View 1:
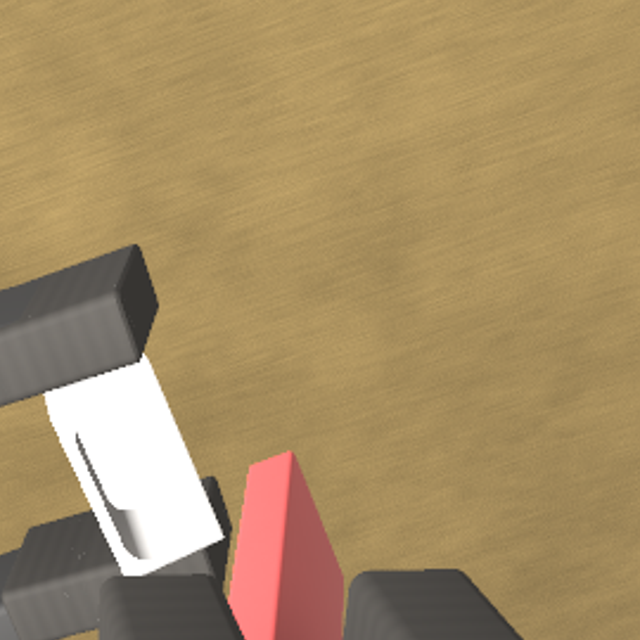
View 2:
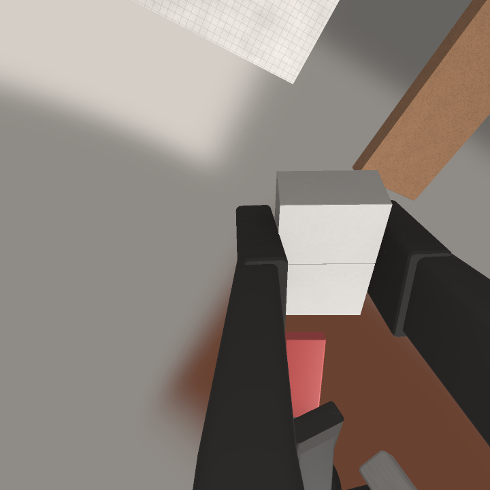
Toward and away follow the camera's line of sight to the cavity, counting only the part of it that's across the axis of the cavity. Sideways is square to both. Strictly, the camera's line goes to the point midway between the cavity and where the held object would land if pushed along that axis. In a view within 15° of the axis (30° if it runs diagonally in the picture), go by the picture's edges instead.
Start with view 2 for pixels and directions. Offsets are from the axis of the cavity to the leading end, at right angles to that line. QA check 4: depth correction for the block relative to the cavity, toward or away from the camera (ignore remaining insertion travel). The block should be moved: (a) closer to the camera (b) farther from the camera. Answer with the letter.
a
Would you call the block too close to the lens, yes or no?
No
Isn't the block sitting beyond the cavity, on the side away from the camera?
Yes
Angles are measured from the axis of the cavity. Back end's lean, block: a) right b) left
a
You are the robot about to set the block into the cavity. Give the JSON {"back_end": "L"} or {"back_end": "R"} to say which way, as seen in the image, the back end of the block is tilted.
{"back_end": "R"}
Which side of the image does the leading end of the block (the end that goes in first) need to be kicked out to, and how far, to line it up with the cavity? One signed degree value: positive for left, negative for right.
-4°
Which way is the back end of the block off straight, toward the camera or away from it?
Toward the camera, by 15°.
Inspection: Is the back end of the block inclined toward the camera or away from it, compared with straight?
The back end is inclined 15° toward the camera.
